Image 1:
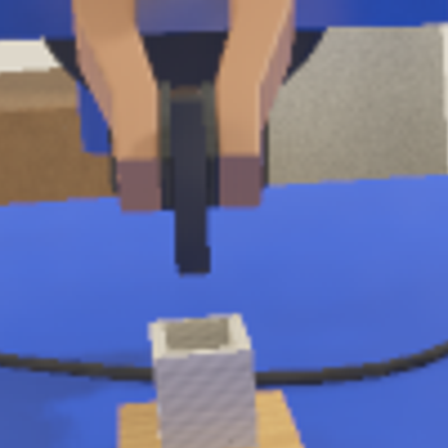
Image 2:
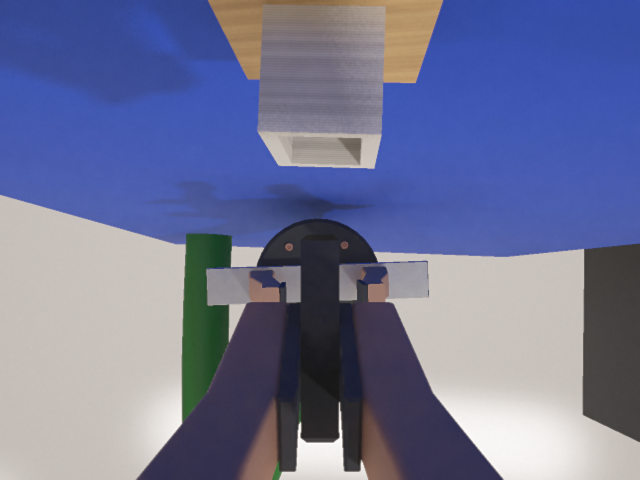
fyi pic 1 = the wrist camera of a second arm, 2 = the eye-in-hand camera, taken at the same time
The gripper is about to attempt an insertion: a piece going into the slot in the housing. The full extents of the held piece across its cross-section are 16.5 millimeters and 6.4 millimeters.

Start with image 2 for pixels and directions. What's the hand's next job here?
Tilt the piece's back end 2.1 deg left, pivoting on its tip. Turn it 2.7 deg counterclockwise, as seen from its back end. Shift the piece 4.3 mm closer to the camera. Then slide it straight in.
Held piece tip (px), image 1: (193, 268)
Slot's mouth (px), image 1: (198, 335)
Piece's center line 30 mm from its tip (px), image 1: (187, 113)
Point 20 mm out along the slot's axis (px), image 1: (190, 236)
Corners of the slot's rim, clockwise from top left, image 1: (163, 324), (227, 318), (236, 346), (167, 352)
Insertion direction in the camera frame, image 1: [0.07, 0.97, 0.24]
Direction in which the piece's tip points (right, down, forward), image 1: [0.03, 0.97, 0.24]
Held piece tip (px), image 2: (320, 237)
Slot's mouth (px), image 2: (323, 152)
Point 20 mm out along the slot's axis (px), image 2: (318, 267)
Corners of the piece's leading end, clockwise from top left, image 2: (306, 234), (333, 234), (331, 239), (308, 239)
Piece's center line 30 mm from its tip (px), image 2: (320, 407)
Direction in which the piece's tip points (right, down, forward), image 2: [0.00, -1.00, 0.06]
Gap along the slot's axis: 14.5 mm
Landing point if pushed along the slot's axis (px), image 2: (322, 157)
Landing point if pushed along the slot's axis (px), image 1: (198, 340)
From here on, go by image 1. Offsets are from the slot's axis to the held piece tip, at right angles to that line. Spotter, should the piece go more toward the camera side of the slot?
No
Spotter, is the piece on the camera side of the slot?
Yes
